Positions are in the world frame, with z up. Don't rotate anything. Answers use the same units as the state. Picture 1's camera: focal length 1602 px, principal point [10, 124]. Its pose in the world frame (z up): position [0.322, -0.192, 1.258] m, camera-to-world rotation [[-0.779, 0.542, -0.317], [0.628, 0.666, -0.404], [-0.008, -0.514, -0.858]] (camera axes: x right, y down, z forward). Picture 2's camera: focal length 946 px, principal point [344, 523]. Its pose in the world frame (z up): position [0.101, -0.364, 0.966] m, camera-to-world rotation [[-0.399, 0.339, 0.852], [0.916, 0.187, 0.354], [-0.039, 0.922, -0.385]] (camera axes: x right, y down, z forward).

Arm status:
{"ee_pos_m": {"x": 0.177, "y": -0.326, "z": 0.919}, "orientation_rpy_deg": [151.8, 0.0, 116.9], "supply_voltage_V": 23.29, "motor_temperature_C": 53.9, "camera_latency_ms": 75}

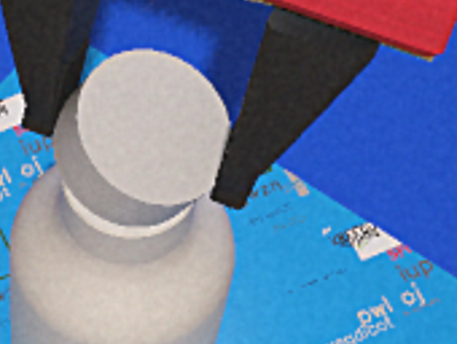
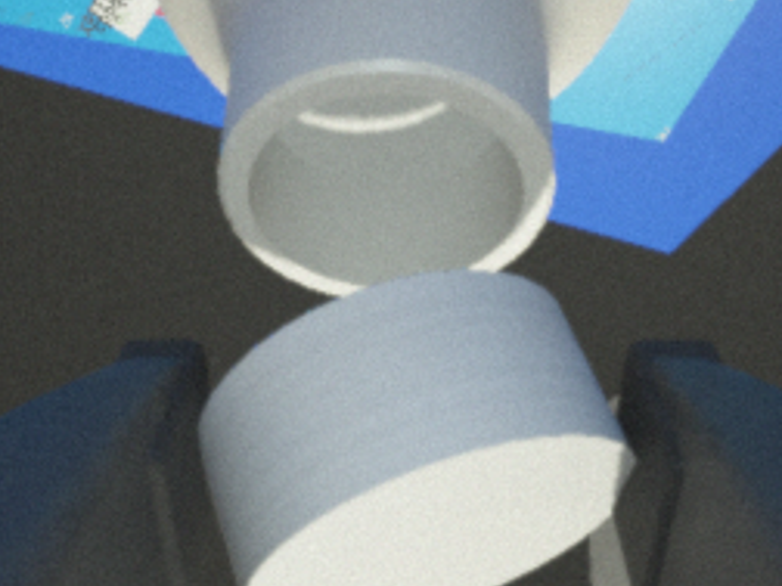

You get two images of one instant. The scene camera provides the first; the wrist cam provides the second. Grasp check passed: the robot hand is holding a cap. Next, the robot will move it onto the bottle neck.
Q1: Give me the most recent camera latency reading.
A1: 75 ms
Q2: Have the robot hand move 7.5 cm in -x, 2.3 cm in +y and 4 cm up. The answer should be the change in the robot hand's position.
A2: {"x": -0.075, "y": 0.023, "z": 0.040}
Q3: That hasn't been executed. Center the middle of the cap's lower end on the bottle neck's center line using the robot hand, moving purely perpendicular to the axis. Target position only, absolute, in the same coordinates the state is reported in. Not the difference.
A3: {"x": 0.172, "y": -0.329, "z": 0.919}
